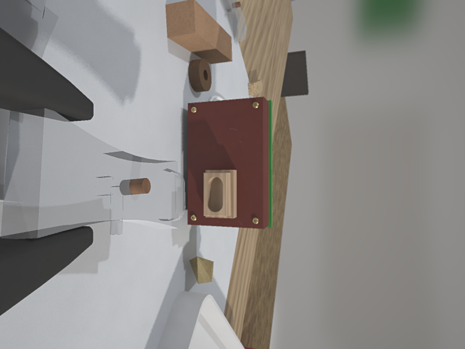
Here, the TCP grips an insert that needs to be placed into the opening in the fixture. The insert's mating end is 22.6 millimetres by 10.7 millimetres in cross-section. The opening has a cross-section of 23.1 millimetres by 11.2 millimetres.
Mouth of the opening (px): (214, 194)
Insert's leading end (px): (174, 196)
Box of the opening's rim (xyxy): [207, 177, 222, 212]
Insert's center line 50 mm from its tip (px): (100, 183)
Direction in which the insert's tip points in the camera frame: [0.26, 0.14, 0.96]
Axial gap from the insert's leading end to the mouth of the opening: 59.8 mm
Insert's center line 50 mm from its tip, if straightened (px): (91, 206)
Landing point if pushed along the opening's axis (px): (220, 190)
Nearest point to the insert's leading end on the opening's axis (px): (166, 201)

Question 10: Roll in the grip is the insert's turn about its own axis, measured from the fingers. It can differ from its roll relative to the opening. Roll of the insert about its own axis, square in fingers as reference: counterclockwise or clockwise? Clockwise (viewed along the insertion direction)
Counterclockwise

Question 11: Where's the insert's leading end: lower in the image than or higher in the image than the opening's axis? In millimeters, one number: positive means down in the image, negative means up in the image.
-2.1

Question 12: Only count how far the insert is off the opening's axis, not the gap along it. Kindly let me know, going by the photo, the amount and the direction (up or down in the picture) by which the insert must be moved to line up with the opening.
Down, 2.1 mm

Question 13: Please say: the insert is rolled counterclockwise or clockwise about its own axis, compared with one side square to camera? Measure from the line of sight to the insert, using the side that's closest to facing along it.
Counterclockwise

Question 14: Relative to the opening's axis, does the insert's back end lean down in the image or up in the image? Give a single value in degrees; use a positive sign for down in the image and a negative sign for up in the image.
-7.2

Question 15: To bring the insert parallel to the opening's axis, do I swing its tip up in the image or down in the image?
Up

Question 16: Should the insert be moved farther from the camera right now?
Yes

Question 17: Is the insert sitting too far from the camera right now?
No

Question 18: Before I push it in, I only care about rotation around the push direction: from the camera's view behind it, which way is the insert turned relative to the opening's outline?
Counterclockwise

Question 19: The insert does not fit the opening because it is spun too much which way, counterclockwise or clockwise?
counterclockwise
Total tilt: 8.4°
